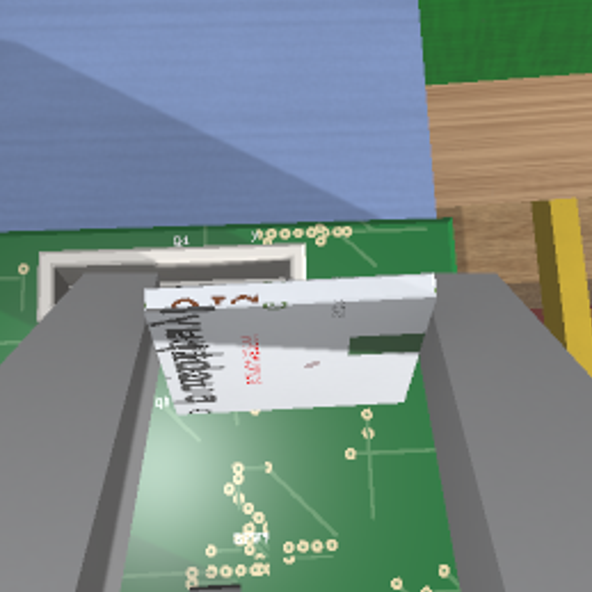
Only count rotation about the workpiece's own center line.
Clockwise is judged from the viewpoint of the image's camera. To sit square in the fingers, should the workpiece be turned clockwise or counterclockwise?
clockwise
